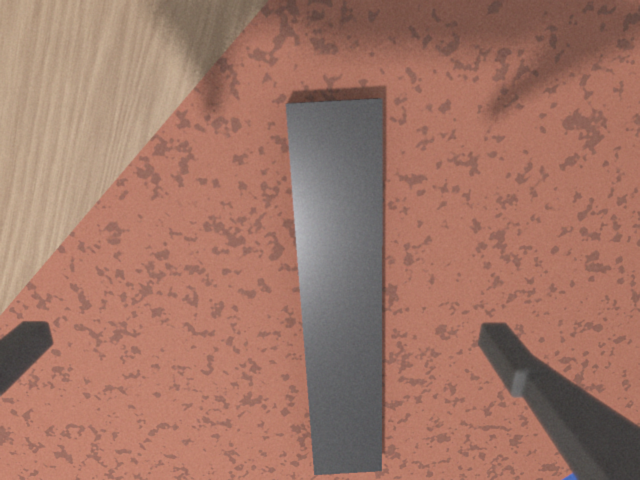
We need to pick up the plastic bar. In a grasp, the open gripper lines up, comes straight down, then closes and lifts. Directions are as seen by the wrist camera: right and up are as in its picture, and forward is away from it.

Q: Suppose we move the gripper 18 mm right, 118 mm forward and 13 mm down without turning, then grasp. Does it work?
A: Yes.

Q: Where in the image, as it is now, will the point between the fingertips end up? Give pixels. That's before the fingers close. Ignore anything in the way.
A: (329, 306)
